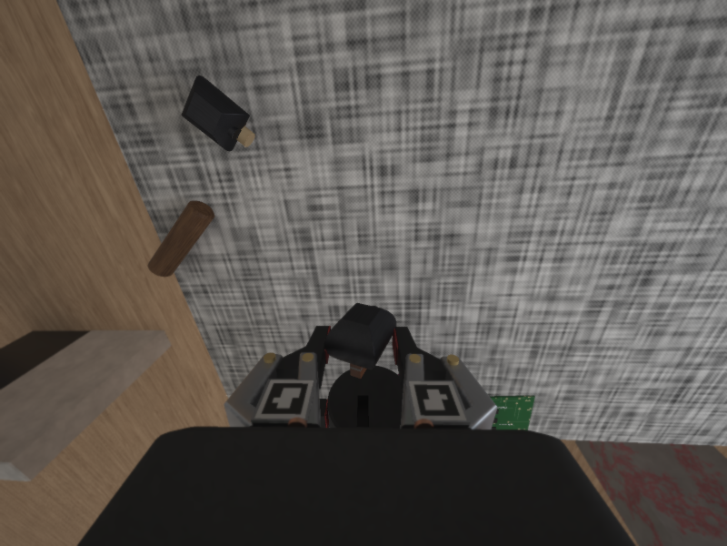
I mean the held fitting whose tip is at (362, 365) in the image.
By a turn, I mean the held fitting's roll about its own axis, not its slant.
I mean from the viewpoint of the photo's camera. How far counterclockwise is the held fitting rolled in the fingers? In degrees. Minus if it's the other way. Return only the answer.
-24.2
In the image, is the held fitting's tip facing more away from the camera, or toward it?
away
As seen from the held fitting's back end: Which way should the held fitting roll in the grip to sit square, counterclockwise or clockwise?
counterclockwise
